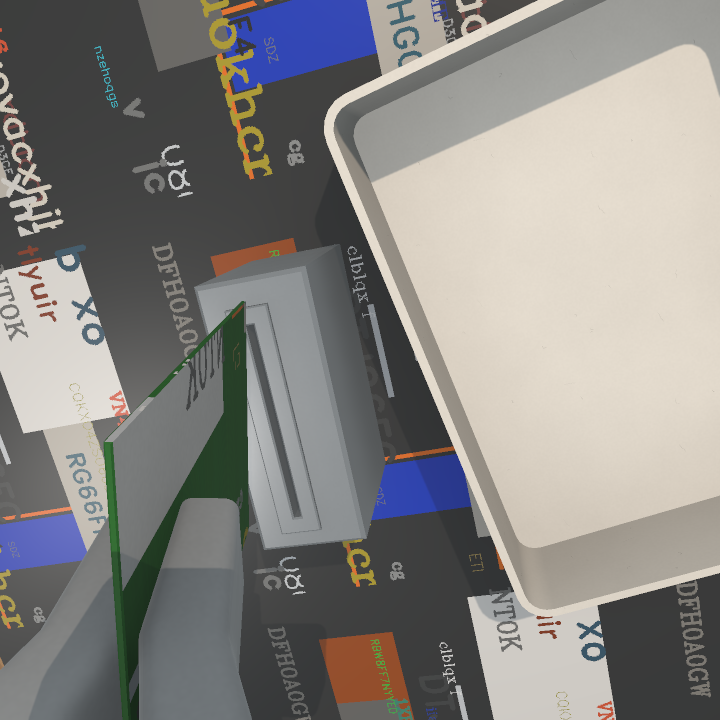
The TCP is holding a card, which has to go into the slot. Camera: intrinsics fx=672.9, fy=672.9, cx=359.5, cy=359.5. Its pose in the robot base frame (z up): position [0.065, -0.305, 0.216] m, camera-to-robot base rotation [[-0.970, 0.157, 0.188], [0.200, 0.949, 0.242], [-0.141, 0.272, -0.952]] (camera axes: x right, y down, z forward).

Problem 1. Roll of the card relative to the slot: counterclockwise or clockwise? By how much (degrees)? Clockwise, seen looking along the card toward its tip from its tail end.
13° clockwise
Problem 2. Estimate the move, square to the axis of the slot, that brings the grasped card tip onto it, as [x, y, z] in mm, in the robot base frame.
[2.5, 10.8, 0.0]
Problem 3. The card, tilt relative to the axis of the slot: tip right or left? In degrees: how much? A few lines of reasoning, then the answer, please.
Tip at (245, 418)
50 mm back along its center line: (198, 523)
If it were straight, that would be at (149, 532)
The difference has a component of 48.8 px right
At about 6.13 px/mm, that's 48.8 / 6.13 = 8.0 mm
Its tail end leans asin(8.0 / 50) = 9° that way, so its tip points left
Answer: 9° left
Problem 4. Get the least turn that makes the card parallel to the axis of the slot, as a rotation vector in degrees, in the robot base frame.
[0, 9, 0]
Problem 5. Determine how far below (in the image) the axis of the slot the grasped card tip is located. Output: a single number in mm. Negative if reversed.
-11.0
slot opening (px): (274, 425)
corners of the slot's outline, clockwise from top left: (245, 327), (253, 325), (300, 516), (293, 517)
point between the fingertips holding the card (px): (182, 546)
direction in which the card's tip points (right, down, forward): [-0.02, -0.24, 0.97]
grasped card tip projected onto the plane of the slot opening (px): (273, 385)
